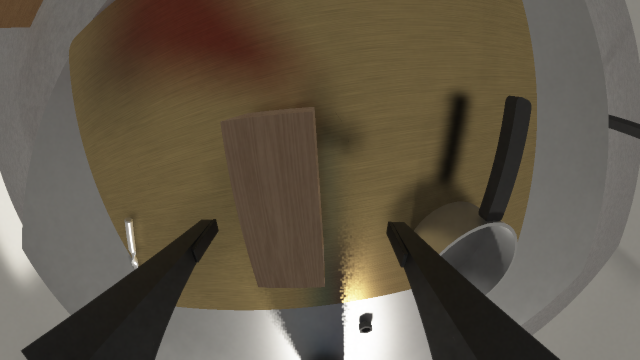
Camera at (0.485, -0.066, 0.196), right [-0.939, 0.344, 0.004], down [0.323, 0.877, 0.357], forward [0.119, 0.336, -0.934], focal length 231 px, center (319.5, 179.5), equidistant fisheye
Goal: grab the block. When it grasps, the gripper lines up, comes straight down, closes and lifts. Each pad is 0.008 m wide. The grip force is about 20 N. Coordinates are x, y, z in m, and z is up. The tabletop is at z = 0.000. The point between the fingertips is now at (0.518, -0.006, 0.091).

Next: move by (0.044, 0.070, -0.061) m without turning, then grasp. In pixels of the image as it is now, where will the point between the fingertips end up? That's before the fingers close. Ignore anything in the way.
(290, 264)

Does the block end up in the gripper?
Yes
